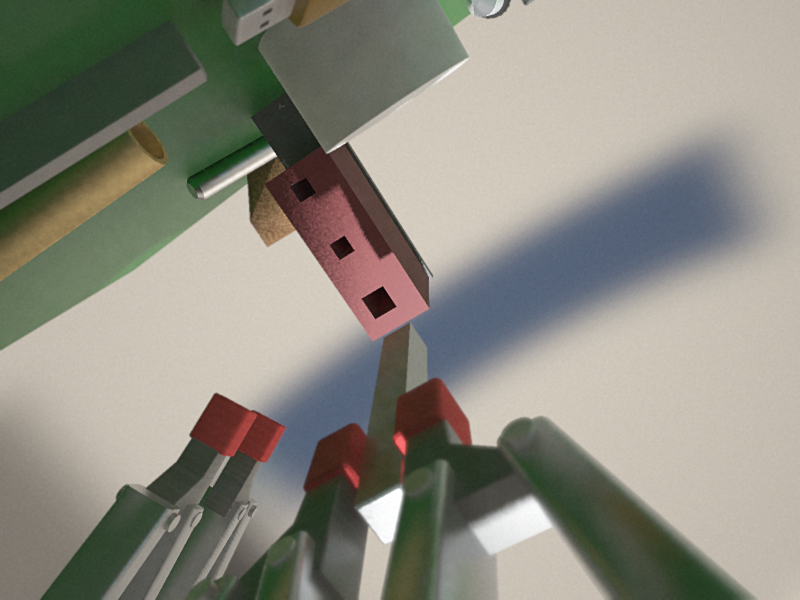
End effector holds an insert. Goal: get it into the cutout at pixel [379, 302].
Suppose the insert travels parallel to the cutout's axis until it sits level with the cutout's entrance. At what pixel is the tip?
[409, 296]
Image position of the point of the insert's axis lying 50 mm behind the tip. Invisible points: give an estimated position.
[397, 439]
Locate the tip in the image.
[405, 341]
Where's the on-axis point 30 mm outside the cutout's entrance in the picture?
[371, 334]
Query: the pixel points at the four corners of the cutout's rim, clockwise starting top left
[361, 298], [382, 285], [396, 306], [375, 319]
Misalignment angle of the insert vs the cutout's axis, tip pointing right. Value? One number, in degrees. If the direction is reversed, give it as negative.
0
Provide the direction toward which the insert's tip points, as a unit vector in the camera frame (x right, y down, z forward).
[0.04, -0.31, 0.95]
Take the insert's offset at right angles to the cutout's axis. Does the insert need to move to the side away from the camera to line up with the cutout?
Yes
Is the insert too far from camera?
No
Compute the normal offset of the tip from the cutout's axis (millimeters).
11.0 mm
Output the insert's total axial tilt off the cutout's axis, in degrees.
0 degrees
